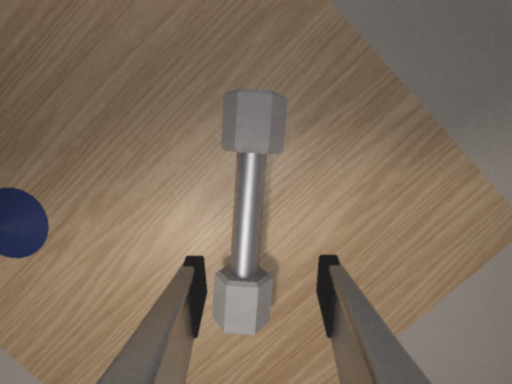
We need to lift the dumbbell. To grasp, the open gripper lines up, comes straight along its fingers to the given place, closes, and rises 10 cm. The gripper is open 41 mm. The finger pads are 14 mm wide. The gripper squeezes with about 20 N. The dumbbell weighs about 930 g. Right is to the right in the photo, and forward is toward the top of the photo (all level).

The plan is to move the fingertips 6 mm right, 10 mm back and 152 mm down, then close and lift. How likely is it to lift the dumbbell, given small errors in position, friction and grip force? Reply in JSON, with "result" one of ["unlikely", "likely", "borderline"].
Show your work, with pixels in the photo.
Open fingertips: (243, 212) and (292, 212)
Their height above the table: 13 mm
Way in: a finger hits the dumbbell at (242, 234).
Answer: {"result": "unlikely"}
